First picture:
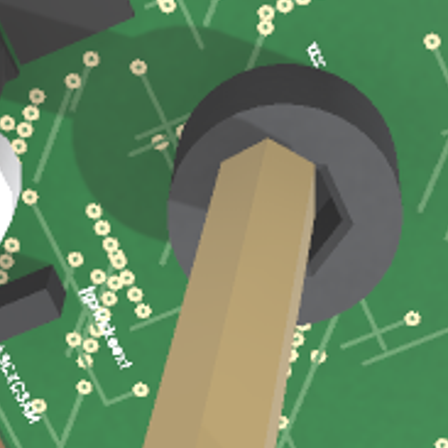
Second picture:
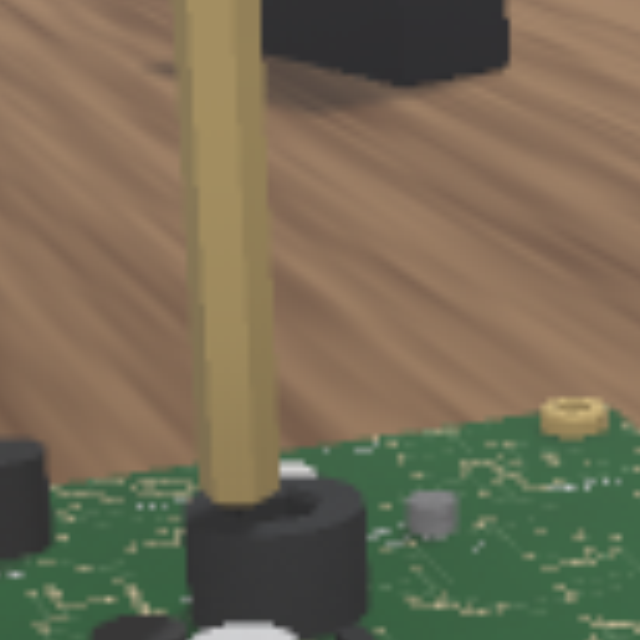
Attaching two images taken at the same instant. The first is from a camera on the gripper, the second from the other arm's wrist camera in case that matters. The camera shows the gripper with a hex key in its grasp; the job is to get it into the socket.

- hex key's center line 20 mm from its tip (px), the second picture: (227, 235)
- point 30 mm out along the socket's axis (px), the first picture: (279, 428)
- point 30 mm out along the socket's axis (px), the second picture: (247, 107)
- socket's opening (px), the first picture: (284, 217)
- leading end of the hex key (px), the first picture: (268, 186)
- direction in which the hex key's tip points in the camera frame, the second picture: [0.02, 0.91, 0.41]
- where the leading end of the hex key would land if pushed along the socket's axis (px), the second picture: (241, 508)
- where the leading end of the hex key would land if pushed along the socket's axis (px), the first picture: (269, 179)
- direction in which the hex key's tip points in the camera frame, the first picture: [0.06, -0.39, 0.92]
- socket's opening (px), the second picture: (273, 504)

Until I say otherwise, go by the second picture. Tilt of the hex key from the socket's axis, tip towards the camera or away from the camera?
away

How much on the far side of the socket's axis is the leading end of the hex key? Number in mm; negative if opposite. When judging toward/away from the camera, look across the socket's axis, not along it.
-0.5

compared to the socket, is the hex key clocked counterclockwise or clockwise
clockwise
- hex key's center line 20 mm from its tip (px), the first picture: (238, 325)
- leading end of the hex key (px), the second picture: (240, 492)

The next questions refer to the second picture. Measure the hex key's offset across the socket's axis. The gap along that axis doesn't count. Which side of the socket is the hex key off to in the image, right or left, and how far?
Left, 2.4 mm
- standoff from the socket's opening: 1.3 mm
